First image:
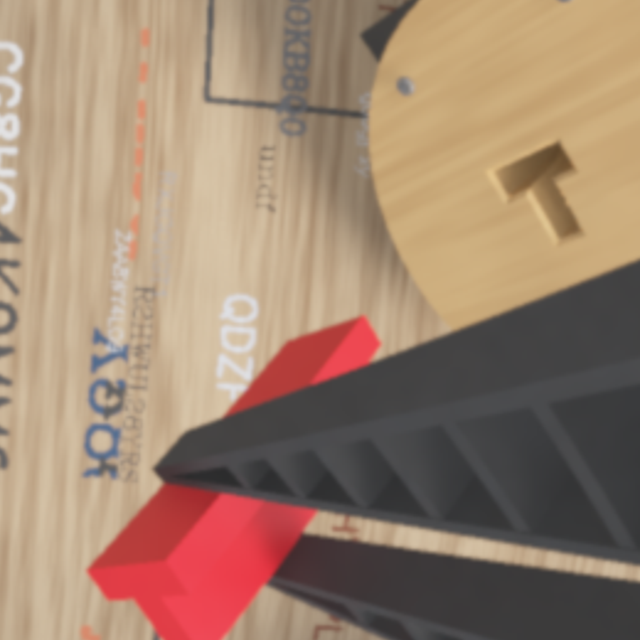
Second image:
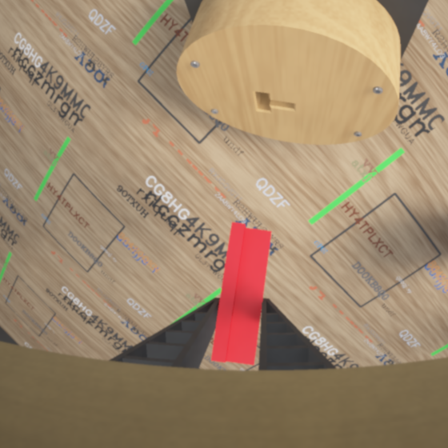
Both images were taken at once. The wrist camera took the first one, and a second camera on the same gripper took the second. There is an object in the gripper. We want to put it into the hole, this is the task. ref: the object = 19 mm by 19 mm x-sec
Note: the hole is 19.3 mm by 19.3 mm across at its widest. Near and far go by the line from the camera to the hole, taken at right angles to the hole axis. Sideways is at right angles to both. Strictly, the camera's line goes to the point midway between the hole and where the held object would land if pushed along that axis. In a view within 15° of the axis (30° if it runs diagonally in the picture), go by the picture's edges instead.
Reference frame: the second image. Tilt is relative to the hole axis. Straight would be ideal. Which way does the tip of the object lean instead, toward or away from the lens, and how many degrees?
Away from the lens, 8°
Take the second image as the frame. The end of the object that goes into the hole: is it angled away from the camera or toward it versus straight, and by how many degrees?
Away from the camera, 8°
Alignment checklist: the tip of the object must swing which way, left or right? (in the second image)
right
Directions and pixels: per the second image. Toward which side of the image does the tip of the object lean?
Left
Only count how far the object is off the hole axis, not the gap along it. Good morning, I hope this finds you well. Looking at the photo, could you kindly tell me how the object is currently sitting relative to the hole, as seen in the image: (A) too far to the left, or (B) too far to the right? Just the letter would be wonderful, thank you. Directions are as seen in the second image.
B
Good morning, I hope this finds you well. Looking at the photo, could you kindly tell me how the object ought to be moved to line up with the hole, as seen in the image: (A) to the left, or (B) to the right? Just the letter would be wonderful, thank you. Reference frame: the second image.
A
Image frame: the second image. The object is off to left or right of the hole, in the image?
Right
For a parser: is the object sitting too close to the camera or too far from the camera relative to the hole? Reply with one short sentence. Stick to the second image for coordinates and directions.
It is too far from the camera.
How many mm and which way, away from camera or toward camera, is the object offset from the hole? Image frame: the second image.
12.1 mm away from the camera.
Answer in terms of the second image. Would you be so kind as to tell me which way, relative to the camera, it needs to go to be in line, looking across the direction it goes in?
Toward the camera
